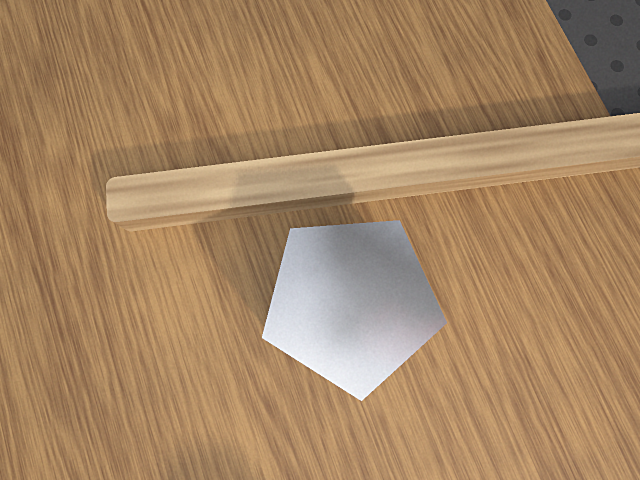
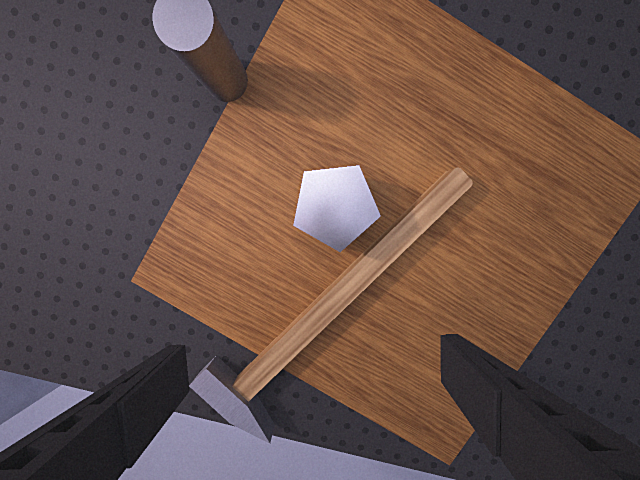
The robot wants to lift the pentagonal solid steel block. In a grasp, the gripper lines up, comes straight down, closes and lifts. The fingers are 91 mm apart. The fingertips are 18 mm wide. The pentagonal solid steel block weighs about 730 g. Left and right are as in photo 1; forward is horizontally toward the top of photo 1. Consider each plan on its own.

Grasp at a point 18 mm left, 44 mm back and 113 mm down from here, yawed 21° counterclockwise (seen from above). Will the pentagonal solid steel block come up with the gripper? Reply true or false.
false

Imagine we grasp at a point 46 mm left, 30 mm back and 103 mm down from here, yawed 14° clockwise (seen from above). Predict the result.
It's held firmly, and lifts cleanly.

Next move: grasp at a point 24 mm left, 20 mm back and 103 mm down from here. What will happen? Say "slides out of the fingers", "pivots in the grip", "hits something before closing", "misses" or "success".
slides out of the fingers

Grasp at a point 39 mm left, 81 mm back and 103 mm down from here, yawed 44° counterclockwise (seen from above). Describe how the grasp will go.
The fingers miss it, and close on air.

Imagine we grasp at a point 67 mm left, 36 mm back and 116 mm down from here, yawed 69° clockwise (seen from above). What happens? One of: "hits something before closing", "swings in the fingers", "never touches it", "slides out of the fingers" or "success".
hits something before closing

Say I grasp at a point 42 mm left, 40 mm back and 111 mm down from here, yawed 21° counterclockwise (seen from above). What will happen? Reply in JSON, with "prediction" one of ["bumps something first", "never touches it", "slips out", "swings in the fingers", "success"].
{"prediction": "success"}

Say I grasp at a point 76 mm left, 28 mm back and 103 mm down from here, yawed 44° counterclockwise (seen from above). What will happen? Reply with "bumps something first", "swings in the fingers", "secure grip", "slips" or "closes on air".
bumps something first

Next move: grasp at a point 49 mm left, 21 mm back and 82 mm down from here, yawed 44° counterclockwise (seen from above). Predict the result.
The fingers miss it, and close on air.
